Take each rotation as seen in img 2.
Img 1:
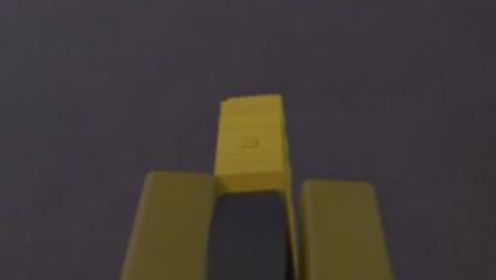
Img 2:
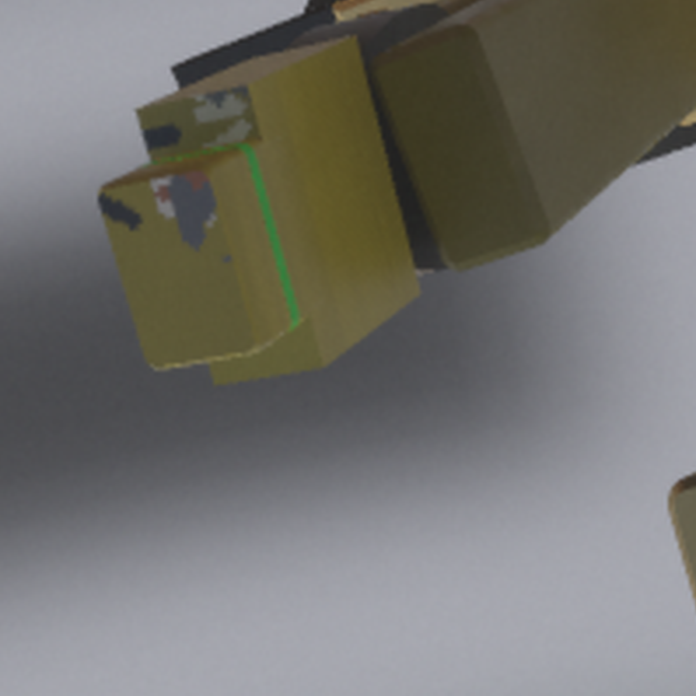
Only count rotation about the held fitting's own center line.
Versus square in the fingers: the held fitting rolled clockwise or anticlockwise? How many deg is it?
clockwise, 7.7°
